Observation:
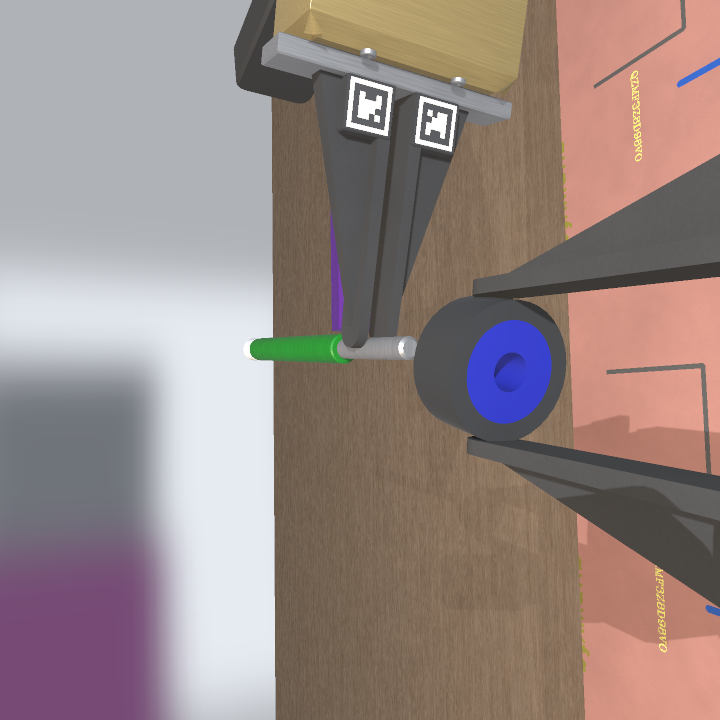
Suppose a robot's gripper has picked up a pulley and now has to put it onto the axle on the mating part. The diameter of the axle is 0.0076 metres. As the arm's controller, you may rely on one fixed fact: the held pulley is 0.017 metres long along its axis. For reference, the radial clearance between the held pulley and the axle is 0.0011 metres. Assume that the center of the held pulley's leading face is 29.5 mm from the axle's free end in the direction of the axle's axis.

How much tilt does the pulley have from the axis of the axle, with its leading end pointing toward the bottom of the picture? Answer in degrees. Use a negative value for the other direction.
-8
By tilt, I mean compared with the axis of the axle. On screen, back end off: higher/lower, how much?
Lower, 8°
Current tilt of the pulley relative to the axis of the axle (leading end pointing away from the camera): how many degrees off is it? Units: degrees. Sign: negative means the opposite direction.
3
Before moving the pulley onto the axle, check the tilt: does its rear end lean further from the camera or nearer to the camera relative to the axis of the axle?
Nearer
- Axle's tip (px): [410, 348]
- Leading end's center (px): [469, 361]
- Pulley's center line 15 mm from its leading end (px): [504, 370]
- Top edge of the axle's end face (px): [410, 339]
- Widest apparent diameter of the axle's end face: 18 px
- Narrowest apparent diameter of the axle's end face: 15 px
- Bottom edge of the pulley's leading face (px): [463, 425]
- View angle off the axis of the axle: 33°
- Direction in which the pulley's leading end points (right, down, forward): [-0.42, -0.15, 0.90]
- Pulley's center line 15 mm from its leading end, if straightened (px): [507, 362]
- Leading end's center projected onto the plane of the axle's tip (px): [409, 360]
